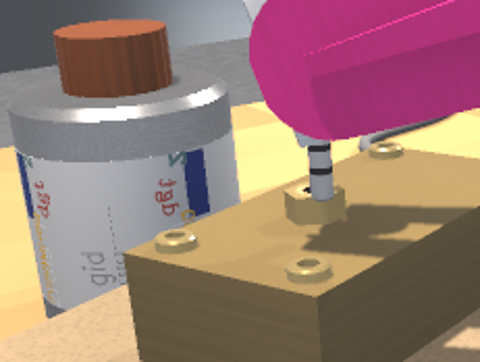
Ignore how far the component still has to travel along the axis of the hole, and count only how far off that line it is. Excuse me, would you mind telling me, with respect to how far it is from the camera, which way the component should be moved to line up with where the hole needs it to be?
Farther from the camera
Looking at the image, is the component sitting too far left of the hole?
No
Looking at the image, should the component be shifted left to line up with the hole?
Yes
